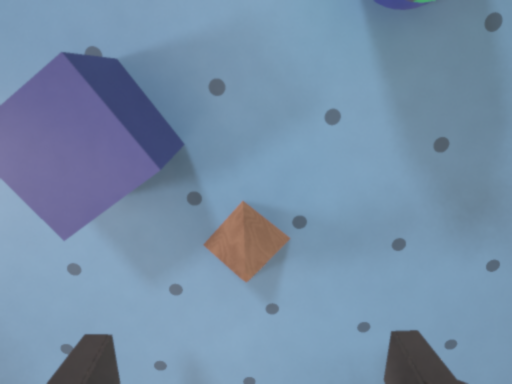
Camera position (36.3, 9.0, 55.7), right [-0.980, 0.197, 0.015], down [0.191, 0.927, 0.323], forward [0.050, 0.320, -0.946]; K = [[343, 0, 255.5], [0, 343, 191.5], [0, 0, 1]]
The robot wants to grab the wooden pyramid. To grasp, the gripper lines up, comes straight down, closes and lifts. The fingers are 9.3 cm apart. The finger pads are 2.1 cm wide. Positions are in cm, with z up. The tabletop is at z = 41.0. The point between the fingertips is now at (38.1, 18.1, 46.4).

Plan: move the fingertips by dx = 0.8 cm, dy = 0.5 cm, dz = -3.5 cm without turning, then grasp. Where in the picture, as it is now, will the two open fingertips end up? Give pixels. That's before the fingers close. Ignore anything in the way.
(132, 310) and (340, 307)

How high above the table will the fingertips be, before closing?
1.9 cm

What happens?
The fingers miss it, and close on air.
